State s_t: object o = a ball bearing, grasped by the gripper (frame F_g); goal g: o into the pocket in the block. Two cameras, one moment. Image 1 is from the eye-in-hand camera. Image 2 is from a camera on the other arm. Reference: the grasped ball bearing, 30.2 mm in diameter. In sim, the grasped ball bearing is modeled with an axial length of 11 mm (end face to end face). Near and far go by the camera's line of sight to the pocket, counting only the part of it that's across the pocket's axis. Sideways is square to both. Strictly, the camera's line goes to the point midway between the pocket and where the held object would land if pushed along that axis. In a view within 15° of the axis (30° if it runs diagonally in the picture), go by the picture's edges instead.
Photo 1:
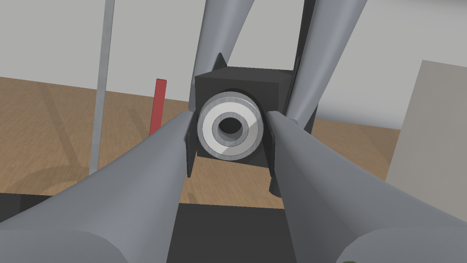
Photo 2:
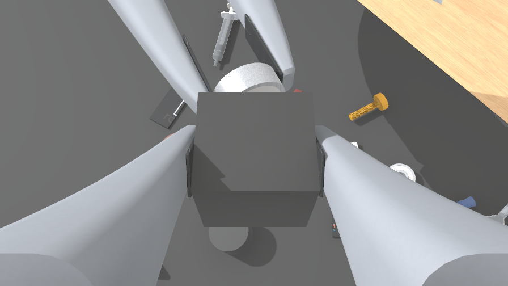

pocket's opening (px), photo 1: (235, 119)
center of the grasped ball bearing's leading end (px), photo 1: (230, 122)
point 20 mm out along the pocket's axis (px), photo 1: (217, 130)
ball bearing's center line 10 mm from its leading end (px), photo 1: (230, 128)
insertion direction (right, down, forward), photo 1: [0.40, -0.27, 0.87]
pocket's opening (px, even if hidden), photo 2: (254, 118)
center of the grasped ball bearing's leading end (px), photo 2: (254, 105)
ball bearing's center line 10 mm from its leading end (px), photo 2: (245, 88)
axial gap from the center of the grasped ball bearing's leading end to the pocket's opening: 6 mm
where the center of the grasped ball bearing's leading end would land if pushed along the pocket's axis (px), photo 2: (254, 118)
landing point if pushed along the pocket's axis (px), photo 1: (235, 119)

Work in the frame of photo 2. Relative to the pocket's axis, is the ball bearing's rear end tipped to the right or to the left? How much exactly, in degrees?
left, 24.4 degrees

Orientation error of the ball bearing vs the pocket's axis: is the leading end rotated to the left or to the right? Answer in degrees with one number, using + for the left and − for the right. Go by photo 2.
-24.4

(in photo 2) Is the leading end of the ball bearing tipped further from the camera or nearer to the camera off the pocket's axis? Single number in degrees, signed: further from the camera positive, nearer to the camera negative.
-0.6

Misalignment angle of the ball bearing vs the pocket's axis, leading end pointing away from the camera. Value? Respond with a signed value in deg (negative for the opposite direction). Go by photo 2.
-0.6
